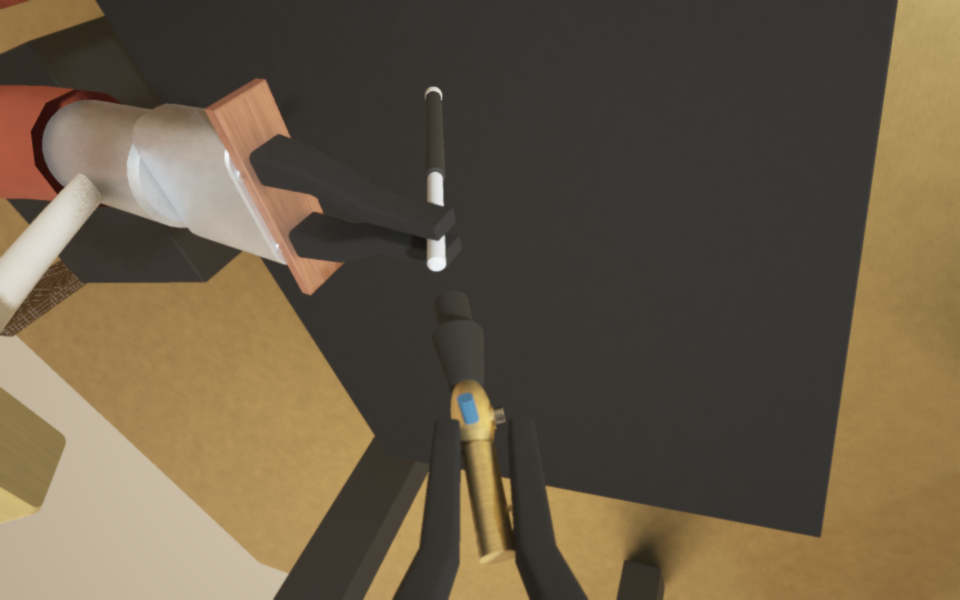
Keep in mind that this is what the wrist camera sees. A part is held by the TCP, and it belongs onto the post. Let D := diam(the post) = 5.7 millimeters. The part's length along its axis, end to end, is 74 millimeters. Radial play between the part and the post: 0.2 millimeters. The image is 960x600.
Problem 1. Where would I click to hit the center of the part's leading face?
(450, 301)
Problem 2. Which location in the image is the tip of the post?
(436, 266)
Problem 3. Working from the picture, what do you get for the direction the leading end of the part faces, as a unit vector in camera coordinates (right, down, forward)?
[-0.17, -0.74, 0.65]
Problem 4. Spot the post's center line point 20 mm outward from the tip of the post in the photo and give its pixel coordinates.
(437, 311)
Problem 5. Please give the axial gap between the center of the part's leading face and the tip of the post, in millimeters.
12.6
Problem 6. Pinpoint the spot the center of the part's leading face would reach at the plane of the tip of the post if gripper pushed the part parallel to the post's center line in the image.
(449, 274)
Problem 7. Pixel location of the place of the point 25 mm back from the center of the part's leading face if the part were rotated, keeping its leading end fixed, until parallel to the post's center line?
(453, 365)
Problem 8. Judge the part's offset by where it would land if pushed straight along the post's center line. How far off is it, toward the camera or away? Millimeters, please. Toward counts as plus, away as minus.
-3.3 mm
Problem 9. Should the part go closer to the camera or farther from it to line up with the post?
Closer
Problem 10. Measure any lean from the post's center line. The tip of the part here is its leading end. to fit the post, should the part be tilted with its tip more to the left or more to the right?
right
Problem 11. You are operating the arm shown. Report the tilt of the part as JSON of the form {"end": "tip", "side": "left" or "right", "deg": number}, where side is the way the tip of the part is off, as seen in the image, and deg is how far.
{"end": "tip", "side": "left", "deg": 6.1}
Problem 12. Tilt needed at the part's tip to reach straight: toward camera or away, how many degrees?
Away, 3.9°
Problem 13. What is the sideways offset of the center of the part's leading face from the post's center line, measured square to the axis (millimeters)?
5.3
